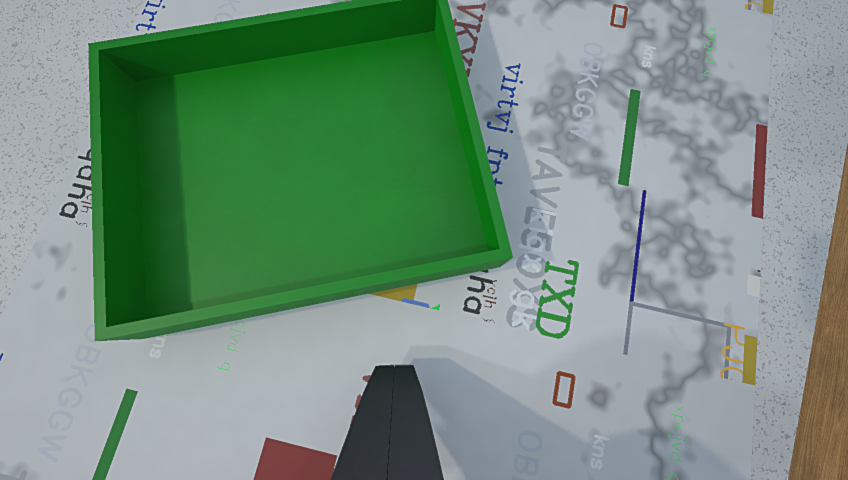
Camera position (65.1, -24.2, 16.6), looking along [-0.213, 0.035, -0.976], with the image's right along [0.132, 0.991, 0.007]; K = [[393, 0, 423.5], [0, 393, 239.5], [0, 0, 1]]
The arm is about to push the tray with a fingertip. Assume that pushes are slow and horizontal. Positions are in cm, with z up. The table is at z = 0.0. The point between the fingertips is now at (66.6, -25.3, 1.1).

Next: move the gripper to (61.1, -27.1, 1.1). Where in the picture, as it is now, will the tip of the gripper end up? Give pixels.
(335, 235)

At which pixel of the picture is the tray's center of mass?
(301, 162)

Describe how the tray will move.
It slides along with almost no turn.

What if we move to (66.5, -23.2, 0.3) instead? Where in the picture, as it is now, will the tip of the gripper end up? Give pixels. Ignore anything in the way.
(450, 358)

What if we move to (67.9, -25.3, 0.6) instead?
(400, 405)
